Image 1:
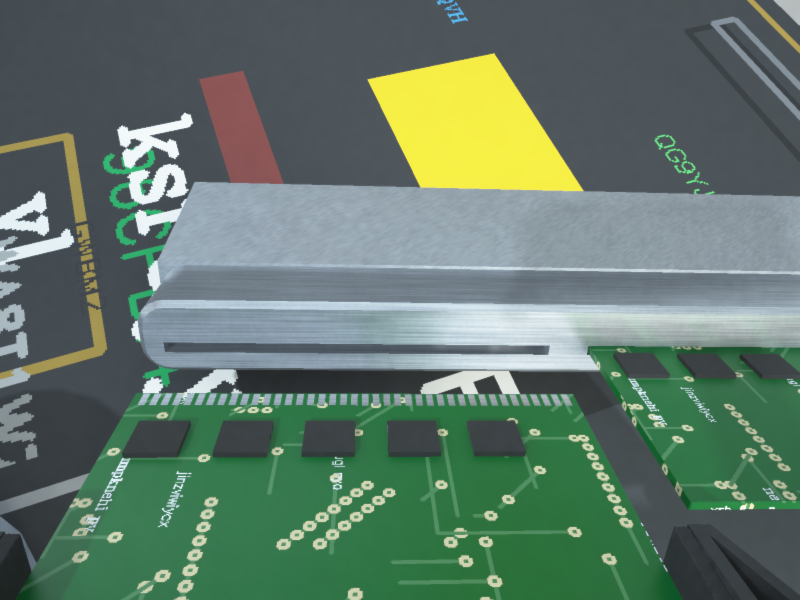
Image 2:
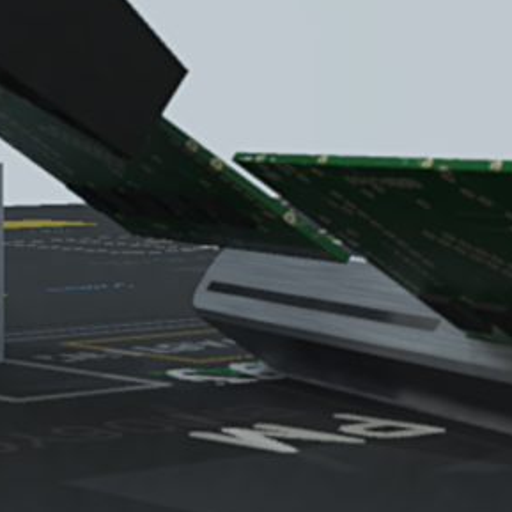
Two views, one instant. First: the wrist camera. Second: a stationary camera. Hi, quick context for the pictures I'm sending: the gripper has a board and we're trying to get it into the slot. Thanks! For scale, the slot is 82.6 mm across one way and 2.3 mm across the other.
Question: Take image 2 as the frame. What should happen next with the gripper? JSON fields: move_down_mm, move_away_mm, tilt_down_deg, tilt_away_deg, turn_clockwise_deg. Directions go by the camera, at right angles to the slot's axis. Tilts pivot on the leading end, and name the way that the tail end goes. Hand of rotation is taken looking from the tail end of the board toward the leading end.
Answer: {"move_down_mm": 0.1, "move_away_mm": -0.1, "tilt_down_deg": 0, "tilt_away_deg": 0, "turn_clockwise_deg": 0}
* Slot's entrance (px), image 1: (360, 348)
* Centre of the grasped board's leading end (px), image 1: (359, 396)
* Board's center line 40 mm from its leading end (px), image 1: (357, 569)
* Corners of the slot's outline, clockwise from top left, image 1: (169, 342), (544, 345), (543, 354), (170, 352)
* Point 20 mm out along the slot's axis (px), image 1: (359, 402)
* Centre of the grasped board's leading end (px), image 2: (231, 245)
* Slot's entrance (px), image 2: (310, 303)
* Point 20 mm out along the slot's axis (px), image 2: (223, 239)
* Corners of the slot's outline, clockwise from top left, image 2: (214, 280), (437, 318), (430, 331), (207, 291)
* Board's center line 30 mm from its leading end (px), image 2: (96, 146)
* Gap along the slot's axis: 18 mm
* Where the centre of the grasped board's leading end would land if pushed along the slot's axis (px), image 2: (310, 302)
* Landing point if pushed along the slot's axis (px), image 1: (359, 348)
